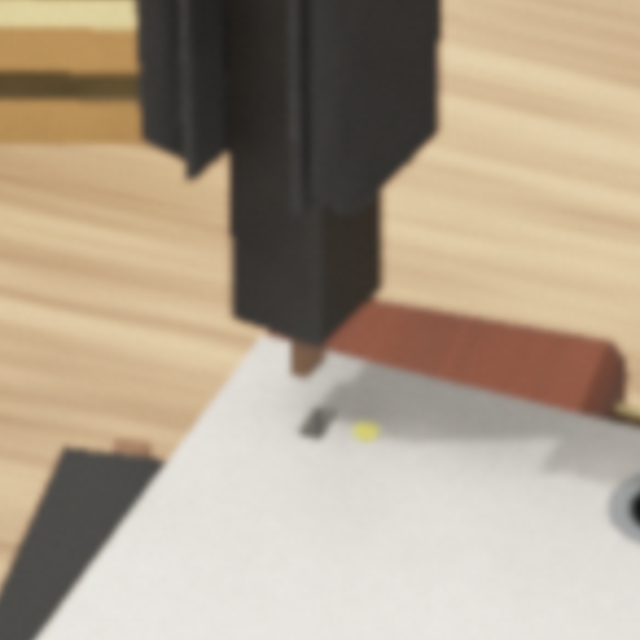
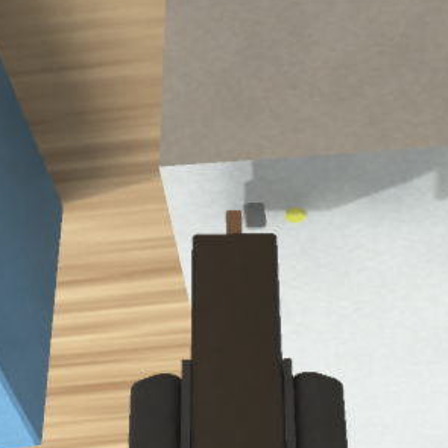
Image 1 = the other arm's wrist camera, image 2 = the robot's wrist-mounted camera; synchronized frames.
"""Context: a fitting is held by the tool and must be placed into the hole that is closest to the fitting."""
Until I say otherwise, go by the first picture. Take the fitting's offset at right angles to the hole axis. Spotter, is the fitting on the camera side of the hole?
No
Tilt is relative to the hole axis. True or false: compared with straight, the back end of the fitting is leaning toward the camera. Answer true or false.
false
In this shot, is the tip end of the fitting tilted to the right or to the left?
It's tilted to the left.
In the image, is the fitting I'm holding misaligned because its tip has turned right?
No
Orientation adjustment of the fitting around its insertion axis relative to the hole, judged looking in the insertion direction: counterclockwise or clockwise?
counterclockwise
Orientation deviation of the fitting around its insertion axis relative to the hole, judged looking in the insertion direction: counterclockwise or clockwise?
clockwise
